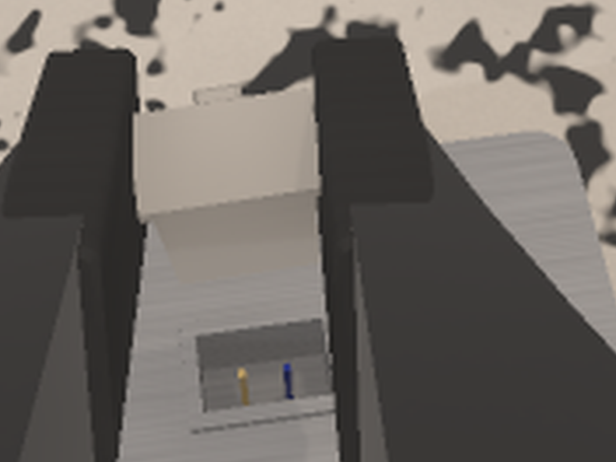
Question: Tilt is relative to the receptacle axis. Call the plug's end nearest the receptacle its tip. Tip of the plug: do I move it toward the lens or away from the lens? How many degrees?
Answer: Toward the lens, 10.2°

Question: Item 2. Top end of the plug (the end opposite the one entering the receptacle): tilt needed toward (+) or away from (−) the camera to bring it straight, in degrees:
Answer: -10.2°

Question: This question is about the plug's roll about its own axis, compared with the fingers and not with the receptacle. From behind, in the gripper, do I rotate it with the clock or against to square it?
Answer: with

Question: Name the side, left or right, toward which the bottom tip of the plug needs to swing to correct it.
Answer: left

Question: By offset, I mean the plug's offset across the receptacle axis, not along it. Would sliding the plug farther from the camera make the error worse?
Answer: Yes
